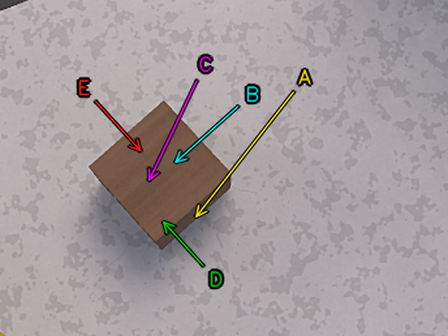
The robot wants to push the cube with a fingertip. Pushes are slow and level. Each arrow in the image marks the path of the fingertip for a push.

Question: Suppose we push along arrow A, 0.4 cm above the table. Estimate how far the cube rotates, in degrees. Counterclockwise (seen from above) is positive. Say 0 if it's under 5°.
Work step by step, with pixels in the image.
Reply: The push goes from (293, 91) to (196, 216).
In the image, it goes mostly down.
The center of mass is at (162, 177). Projected to the push's height, it's at (164, 183).
The push's line passes right of the center of mass.
Pushing down, right of the center of mass, turns it clockwise.
Answer: -36
